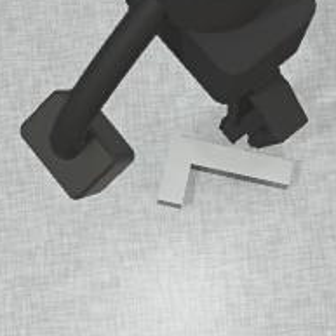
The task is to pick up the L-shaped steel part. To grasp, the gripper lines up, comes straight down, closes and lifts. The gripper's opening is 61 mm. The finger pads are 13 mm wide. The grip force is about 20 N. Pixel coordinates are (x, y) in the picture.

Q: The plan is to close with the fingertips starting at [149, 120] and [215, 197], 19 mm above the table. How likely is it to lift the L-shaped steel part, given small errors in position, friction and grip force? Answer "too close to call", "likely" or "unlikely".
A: unlikely
